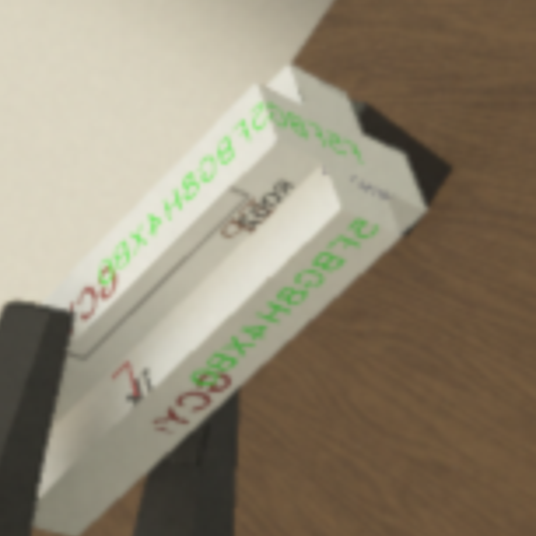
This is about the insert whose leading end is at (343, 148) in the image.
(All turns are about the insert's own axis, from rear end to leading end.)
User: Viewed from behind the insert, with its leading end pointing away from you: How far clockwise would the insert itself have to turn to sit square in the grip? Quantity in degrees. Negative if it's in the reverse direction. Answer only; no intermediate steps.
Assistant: 12
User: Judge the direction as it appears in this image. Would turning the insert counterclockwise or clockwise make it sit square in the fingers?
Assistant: Counterclockwise
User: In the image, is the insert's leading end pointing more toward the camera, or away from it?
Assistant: Toward
